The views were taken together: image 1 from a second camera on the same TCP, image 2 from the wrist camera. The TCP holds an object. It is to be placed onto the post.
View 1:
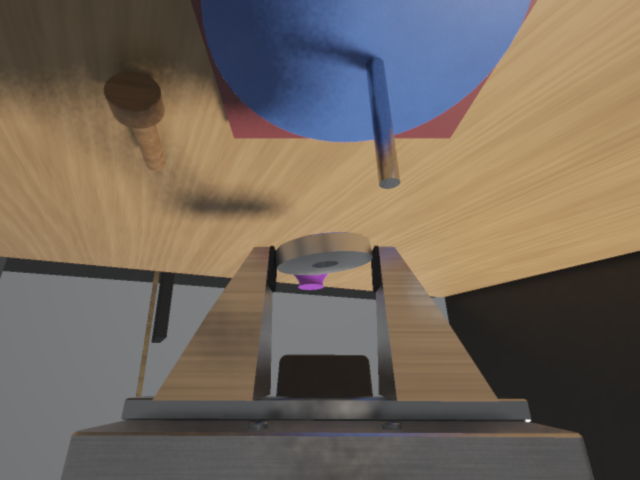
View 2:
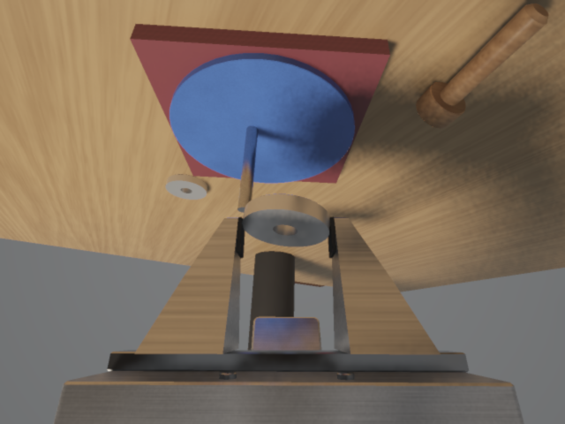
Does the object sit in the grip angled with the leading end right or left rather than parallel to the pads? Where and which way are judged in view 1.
Left
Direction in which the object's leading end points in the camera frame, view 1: [-0.11, -0.95, 0.29]
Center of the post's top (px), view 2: (244, 210)
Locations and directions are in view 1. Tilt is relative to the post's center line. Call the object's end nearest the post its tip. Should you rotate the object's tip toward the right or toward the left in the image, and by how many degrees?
Toward the right, 4°
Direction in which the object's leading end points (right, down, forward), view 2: [0.12, -0.88, 0.47]
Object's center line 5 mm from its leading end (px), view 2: (285, 226)
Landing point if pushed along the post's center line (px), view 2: (287, 189)
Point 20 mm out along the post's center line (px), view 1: (396, 239)
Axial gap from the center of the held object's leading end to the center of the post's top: 13 mm
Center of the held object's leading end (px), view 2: (286, 216)
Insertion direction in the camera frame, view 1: [-0.03, -0.93, 0.36]
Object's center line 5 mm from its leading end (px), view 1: (324, 260)
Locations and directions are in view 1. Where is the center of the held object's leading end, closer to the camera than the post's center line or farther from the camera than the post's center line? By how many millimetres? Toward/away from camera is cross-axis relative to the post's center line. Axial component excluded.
Farther, 21 mm
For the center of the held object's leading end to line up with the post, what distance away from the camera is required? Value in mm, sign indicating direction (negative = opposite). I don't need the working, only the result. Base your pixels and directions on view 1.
-21
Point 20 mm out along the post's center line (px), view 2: (240, 246)
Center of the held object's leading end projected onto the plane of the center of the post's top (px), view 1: (321, 216)
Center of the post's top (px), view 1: (389, 183)
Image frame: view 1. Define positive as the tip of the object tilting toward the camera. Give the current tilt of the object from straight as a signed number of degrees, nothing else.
4
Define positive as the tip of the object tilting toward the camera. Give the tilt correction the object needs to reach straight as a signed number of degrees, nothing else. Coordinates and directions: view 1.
-4
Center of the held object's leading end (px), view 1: (323, 247)
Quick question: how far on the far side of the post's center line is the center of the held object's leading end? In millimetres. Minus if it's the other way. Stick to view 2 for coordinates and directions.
-26
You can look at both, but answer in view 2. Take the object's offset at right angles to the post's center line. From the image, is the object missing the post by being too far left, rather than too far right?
No
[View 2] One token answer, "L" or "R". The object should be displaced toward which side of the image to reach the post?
L
